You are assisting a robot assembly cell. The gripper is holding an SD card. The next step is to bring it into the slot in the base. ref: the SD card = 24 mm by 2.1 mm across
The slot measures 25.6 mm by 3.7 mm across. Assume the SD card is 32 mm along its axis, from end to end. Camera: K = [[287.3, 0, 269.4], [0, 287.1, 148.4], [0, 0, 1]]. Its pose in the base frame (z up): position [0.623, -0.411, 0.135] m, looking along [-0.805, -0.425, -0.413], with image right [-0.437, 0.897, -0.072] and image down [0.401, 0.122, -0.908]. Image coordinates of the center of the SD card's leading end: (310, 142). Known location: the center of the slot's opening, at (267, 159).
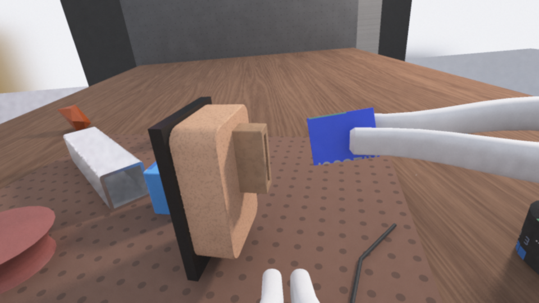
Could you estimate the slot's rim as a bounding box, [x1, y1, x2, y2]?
[264, 133, 269, 184]
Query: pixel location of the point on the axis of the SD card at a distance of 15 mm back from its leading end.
(340, 137)
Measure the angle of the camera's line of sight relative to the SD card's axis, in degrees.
88 degrees
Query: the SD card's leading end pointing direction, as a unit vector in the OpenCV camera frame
[-0.97, 0.15, 0.17]
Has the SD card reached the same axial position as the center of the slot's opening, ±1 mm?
no
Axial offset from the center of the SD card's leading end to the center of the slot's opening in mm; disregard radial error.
19.5 mm
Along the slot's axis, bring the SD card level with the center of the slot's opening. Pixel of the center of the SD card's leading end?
(272, 141)
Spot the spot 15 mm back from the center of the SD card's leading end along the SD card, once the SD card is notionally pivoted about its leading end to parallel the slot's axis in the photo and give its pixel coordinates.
(340, 142)
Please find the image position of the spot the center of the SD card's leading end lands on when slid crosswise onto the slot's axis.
(307, 160)
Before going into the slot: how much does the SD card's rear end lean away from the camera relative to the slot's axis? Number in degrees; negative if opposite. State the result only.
3
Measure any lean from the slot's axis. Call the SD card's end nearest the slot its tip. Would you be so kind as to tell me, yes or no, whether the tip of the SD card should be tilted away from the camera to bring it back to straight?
Yes
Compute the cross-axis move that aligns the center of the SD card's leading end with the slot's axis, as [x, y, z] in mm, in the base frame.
[13.3, 3.2, -3.5]
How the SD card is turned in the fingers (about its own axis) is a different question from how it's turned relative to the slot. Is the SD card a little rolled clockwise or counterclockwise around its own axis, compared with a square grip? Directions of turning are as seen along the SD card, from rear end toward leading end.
clockwise
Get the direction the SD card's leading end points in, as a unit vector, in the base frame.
[0.35, -0.93, -0.13]
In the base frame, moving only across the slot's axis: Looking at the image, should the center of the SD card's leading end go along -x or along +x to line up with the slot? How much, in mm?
+x, 13.3 mm
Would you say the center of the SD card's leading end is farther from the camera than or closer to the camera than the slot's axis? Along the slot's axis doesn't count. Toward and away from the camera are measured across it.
farther
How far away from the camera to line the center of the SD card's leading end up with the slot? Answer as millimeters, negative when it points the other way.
-10.8
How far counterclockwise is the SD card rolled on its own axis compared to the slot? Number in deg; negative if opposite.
-17
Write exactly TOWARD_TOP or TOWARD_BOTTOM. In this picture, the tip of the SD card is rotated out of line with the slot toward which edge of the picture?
TOWARD_BOTTOM
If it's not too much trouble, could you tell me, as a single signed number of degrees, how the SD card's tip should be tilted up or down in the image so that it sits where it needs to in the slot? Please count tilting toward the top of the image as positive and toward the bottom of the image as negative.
+10°
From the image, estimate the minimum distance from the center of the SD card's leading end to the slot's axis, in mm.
14.1 mm
